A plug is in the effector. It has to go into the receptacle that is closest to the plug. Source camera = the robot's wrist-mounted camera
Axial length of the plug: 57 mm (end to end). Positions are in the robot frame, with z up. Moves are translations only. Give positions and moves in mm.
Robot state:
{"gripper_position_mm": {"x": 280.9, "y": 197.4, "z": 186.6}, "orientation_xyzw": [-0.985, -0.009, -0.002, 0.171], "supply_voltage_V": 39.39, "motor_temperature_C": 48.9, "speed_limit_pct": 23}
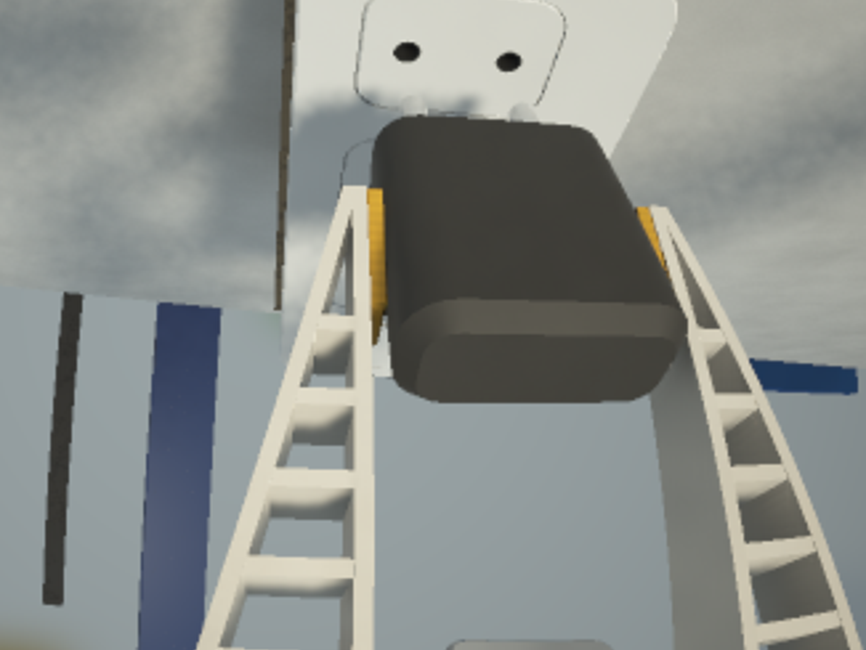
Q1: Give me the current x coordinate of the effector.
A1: 280.9
